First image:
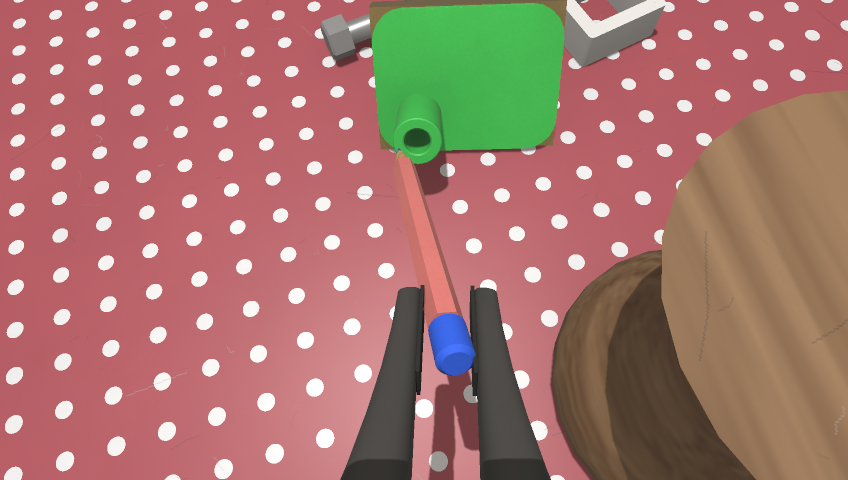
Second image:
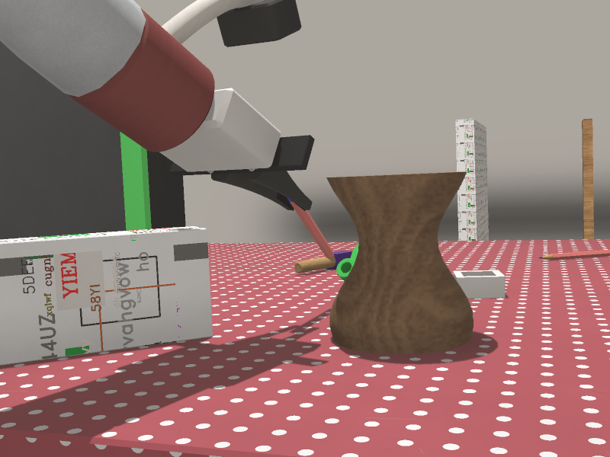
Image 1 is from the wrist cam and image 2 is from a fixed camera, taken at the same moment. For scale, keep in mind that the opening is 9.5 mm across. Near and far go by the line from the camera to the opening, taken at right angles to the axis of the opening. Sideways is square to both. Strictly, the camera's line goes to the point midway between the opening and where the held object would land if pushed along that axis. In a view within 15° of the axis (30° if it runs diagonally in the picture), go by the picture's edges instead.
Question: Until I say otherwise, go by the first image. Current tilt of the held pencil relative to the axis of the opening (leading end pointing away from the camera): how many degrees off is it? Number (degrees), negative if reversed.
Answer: 4
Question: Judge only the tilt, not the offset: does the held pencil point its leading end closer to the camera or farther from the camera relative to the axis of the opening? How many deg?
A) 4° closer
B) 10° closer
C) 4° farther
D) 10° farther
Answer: C
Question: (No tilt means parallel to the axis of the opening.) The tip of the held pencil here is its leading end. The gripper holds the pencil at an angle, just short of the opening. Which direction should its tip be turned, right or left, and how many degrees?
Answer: Right, 9 degrees
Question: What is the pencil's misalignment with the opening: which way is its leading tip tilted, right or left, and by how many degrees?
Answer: Left, 9 degrees
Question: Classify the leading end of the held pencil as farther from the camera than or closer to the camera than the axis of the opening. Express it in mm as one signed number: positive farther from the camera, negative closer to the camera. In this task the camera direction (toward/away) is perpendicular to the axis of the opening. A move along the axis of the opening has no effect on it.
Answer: 1.2
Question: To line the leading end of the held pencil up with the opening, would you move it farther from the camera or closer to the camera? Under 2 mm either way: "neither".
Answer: neither
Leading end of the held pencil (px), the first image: x=398, y=149
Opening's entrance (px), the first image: x=417, y=142
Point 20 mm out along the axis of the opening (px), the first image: x=415, y=166
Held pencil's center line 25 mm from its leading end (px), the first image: x=406, y=178
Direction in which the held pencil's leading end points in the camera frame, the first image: [-0.14, -0.50, 0.85]
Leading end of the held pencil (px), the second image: x=336, y=264
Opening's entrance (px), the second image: x=345, y=267
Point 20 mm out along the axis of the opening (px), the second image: x=334, y=255
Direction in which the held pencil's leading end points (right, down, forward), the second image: [0.34, 0.52, 0.78]
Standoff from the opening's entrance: 5.2 mm
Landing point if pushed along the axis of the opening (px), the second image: x=339, y=267
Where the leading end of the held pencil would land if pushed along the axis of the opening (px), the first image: x=399, y=143
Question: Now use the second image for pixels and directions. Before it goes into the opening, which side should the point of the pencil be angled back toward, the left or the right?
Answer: It should be angled back toward the right.
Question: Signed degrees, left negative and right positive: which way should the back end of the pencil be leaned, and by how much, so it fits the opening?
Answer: -7°
